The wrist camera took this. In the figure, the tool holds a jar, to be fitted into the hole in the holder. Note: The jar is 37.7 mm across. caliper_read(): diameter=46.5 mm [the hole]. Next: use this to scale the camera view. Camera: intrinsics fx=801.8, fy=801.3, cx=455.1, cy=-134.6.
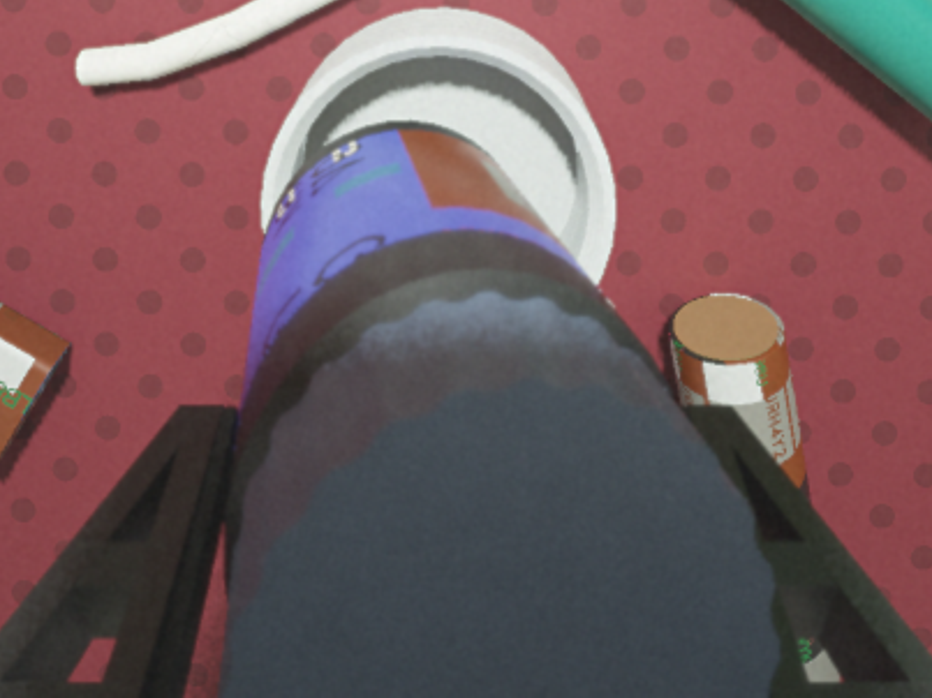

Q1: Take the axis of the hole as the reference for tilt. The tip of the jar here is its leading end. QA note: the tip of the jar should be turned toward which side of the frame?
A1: Right
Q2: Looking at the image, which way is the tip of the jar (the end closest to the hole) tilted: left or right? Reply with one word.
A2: left
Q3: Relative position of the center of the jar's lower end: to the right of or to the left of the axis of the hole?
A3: left
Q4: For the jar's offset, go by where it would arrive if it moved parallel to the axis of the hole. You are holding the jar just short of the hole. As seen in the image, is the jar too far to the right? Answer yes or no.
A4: No
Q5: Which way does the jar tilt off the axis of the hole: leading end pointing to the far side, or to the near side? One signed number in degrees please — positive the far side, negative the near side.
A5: 8
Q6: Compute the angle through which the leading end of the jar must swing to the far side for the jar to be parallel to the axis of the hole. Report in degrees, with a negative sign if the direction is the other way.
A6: -8
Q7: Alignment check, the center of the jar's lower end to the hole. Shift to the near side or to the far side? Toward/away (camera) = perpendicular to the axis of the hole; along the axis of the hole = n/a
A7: near side
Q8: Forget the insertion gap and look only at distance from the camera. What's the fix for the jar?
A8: Move it toward the camera.
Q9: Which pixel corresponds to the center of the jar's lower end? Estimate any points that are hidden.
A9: x=396, y=251
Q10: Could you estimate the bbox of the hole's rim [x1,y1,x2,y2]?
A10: [286, 60, 590, 357]
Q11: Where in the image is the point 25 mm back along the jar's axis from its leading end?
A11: x=421, y=341
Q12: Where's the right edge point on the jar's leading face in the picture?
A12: x=510, y=253
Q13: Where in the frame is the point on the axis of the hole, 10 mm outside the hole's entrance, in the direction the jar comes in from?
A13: x=436, y=244
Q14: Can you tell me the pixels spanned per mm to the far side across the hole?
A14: 6.4
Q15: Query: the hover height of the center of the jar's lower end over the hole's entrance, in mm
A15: 7.8
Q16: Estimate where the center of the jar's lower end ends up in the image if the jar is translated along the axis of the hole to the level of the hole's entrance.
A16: x=400, y=223
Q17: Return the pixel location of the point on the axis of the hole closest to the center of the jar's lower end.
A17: x=437, y=236
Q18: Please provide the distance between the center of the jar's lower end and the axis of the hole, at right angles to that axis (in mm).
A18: 6.2
